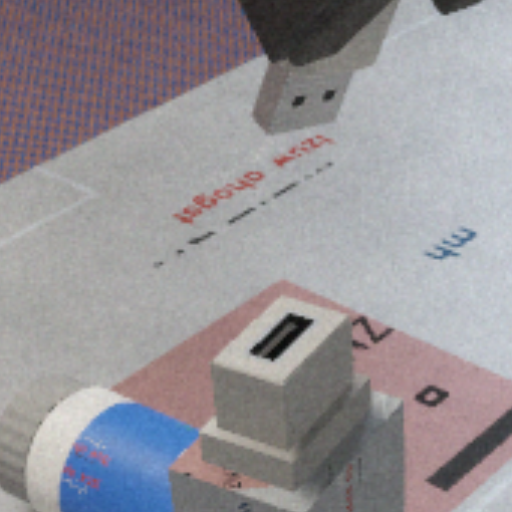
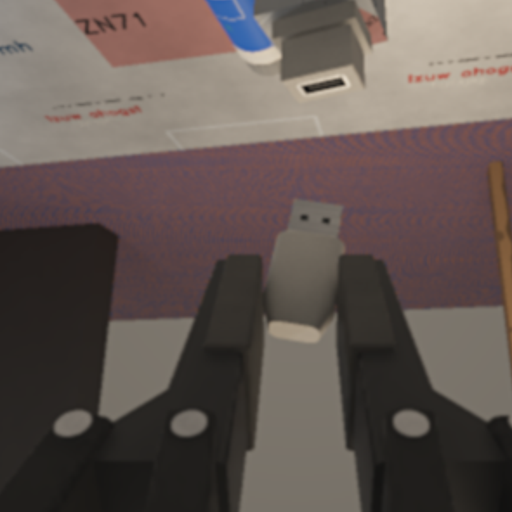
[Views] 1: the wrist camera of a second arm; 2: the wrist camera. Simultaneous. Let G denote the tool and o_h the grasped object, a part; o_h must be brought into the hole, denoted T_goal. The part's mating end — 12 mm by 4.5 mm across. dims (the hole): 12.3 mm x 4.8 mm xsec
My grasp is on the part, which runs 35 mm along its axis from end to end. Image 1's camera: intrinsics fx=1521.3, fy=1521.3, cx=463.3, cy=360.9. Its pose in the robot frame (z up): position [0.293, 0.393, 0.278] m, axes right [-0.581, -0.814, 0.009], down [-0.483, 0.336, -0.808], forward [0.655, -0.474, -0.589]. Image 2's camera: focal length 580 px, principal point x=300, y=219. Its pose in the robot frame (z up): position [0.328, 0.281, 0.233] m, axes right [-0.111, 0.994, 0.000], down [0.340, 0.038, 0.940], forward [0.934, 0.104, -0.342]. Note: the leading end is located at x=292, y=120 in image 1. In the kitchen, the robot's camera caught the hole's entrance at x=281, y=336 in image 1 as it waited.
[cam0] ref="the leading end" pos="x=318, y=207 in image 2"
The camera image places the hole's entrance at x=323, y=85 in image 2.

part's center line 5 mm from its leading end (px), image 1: x=303, y=91
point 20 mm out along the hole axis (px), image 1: x=273, y=225
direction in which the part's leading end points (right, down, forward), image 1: [-0.35, 0.67, 0.66]
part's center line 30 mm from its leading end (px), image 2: x=298, y=310
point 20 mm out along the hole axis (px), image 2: x=324, y=150
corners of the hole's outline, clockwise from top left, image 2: x=299, y=85, x=341, y=76, x=347, y=85, x=306, y=94
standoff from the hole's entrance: 37.9 mm
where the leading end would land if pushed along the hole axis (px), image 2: x=316, y=77
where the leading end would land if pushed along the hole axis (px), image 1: x=307, y=342
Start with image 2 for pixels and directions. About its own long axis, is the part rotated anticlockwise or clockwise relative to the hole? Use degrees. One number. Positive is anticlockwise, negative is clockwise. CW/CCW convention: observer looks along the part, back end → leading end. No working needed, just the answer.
-21.9
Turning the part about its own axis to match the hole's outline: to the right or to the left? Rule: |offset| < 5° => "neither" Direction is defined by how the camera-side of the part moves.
left
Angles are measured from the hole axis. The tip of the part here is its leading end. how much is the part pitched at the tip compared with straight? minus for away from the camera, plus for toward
-20.2°
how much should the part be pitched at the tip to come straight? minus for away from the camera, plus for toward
+20.2°
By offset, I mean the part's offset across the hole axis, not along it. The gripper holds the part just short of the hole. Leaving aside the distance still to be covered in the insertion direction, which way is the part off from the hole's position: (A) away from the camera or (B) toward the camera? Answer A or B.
B
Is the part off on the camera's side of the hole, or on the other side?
the camera's side
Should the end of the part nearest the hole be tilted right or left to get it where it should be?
left
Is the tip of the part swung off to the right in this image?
Yes.
